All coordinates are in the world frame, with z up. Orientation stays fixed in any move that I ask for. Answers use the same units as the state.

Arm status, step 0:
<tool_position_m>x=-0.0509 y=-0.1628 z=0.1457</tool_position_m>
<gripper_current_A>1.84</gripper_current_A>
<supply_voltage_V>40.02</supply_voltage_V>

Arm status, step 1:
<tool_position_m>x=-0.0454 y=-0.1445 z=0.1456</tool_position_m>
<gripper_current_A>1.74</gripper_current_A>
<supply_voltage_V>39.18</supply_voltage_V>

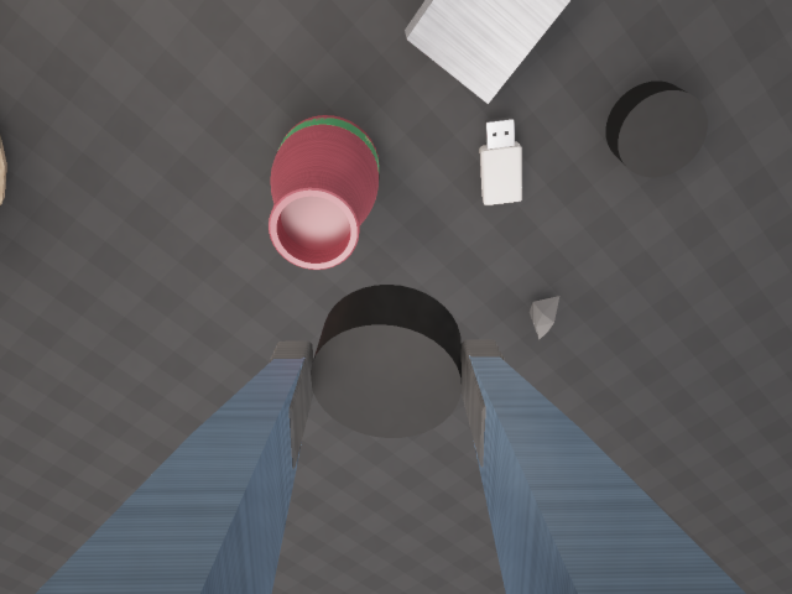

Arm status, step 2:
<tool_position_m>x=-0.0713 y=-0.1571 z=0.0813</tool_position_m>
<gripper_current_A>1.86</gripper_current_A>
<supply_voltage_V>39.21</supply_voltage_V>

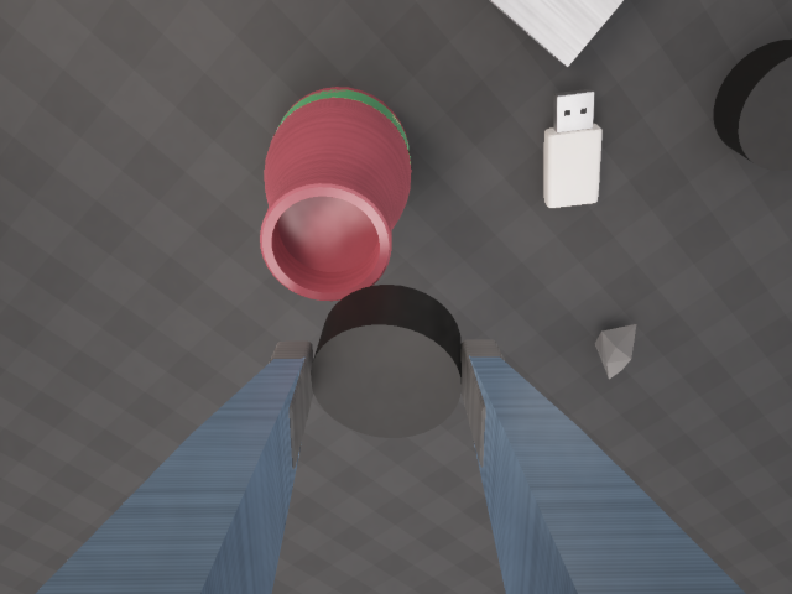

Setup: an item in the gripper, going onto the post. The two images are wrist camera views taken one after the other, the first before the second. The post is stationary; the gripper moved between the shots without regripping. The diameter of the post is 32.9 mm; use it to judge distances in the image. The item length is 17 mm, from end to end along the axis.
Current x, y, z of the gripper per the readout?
x=-0.0713 y=-0.1571 z=0.0813
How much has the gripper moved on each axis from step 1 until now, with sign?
x=-0.0259 y=-0.0126 z=-0.0643
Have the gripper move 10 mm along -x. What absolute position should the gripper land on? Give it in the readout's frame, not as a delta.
x=-0.0813 y=-0.1571 z=0.0813
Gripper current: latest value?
1.86 A
